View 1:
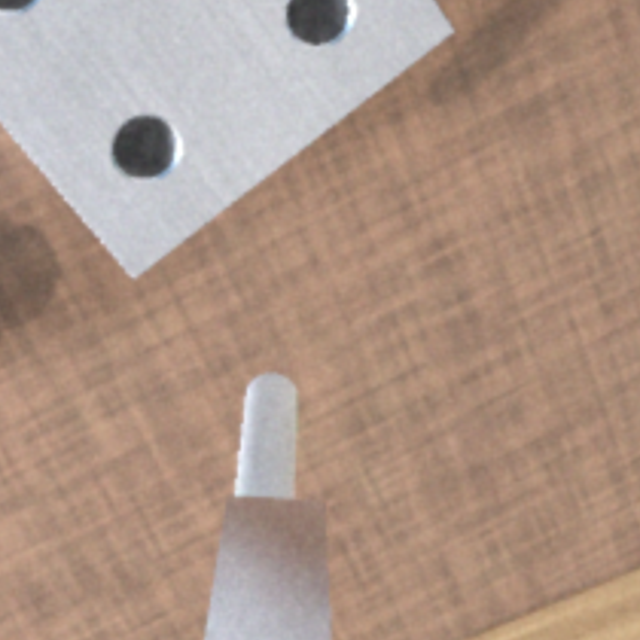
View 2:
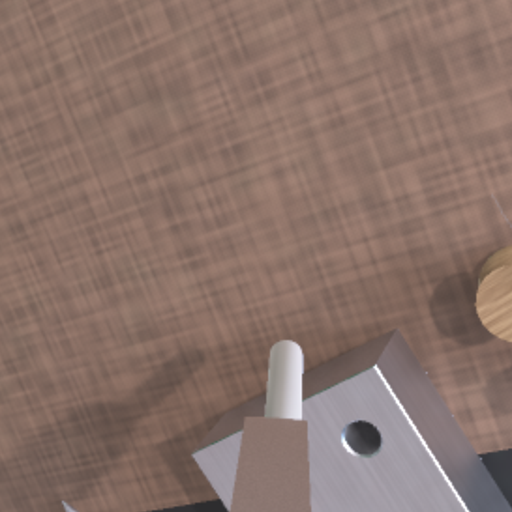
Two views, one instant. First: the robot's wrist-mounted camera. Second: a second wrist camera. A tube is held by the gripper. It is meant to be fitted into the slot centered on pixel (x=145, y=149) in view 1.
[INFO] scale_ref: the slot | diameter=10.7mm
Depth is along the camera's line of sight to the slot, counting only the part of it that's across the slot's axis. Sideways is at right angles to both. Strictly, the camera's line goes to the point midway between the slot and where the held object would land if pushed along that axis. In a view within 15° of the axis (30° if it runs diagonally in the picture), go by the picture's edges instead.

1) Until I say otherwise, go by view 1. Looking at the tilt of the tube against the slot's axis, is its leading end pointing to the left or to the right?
right
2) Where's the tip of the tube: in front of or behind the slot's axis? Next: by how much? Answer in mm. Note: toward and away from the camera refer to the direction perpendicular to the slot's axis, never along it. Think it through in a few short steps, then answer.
View 1: leading end at (272, 394), slot at (145, 149)
View 2: leading end at (286, 353), slot at (362, 439)
Let g be the gap along the axis, d the offset away from view 1's camera, and s the offset to the right in view 1
s ≈ -3.2 mm
In view 1 it looks 43.2 mm out along the axis: 0.36 g + 0.93 d + 0.02 s = 43.2
In view 2 it looks -9.4 mm out along the axis: 0.52 g - 0.55 d + 0.65 s = -9.4
Solving: g = 24.9 mm, d = 36.9 mm
Answer: 36.9 mm behind
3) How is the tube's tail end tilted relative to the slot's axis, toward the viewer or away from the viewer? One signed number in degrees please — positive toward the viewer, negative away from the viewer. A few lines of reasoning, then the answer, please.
Leading end at (272, 394)
30 mm back along its center line: (265, 489)
If it were straight, that would be at (330, 492)
The difference has a component of 30.8 px toward the viewer
At about 5.95 px/mm, that's 30.8 / 5.95 = 5.2 mm
Its tail end leans asin(5.2 / 30) = 10° that way, so its leading end points away from the viewer
Answer: 10
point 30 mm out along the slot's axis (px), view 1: (186, 212)
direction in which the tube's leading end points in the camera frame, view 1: [0.07, -0.34, 0.94]
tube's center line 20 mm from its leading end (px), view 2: (284, 391)
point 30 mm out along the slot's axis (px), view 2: (332, 494)
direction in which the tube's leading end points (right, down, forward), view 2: [0.07, -0.34, 0.94]
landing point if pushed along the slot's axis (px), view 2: (315, 319)
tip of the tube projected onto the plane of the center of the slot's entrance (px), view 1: (233, 329)
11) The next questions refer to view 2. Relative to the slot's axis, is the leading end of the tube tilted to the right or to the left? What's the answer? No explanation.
left
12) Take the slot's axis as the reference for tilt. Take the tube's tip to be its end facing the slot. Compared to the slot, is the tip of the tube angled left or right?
Left.
